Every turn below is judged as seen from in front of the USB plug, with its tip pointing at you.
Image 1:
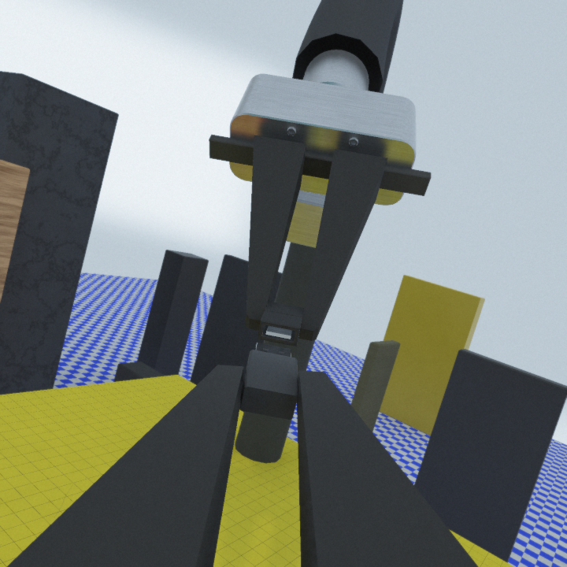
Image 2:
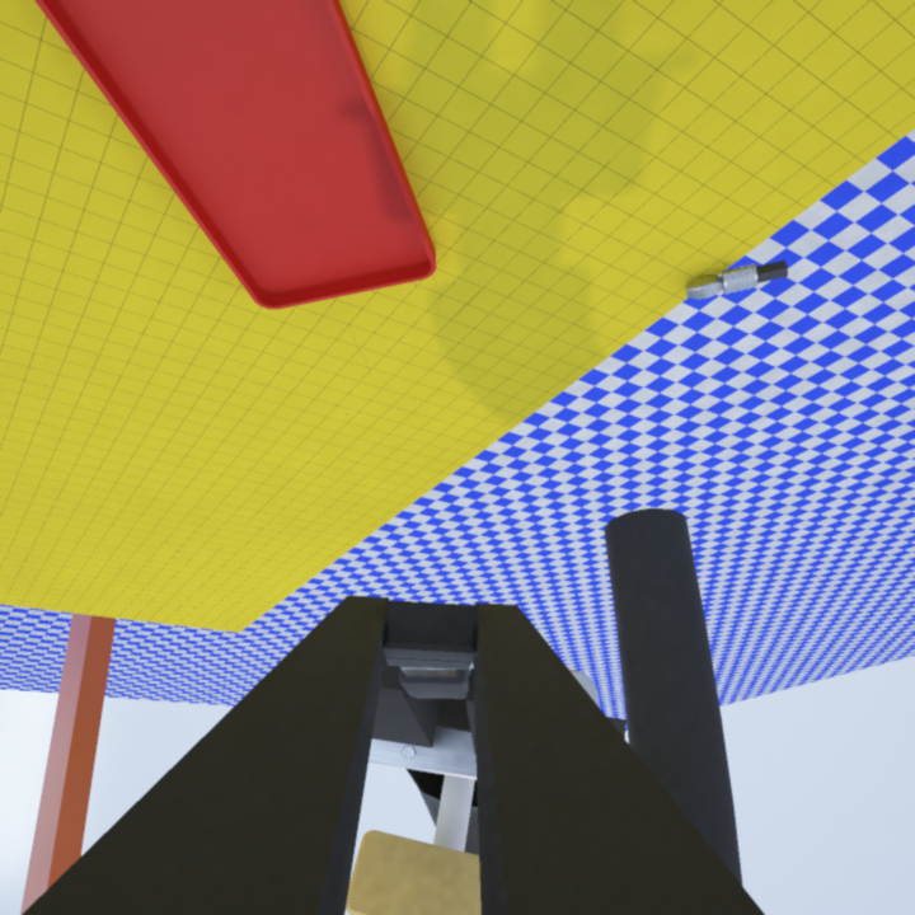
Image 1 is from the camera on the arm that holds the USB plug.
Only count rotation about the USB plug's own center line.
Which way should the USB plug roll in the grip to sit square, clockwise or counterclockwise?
Clockwise

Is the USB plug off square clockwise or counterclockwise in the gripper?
Counterclockwise

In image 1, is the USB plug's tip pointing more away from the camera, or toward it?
Away
